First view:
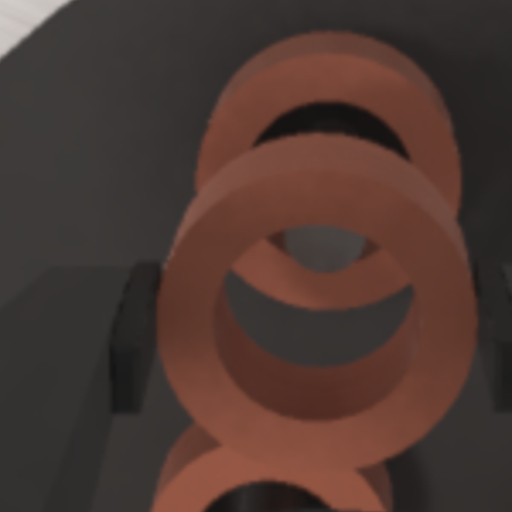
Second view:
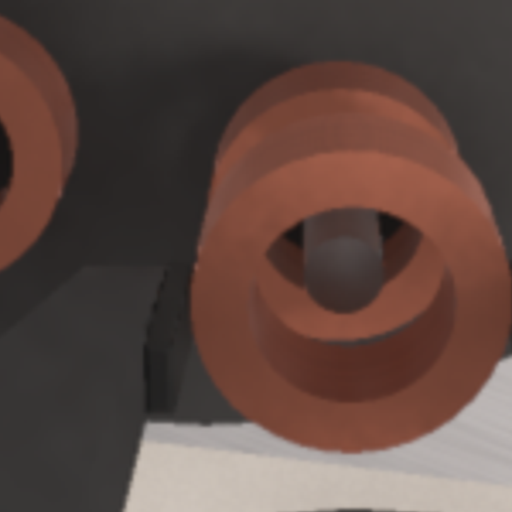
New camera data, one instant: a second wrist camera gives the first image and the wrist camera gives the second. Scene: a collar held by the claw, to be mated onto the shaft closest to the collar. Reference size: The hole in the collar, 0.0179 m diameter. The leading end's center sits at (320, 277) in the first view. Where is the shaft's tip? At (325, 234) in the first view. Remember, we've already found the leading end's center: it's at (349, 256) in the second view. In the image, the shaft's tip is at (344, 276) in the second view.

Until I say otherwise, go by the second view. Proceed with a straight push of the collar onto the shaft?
Yes. It's lined up and straight, so push it straight on.

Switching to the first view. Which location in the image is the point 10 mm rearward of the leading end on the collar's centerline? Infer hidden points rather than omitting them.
(317, 312)

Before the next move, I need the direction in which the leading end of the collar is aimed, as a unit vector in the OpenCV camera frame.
[-0.01, -0.27, 0.96]

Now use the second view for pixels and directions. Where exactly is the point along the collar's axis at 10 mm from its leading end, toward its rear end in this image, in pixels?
(351, 293)

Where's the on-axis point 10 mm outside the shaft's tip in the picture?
(346, 313)

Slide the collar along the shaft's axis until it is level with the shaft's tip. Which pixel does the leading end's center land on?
(348, 244)

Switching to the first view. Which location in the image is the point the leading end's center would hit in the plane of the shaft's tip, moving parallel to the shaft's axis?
(320, 266)
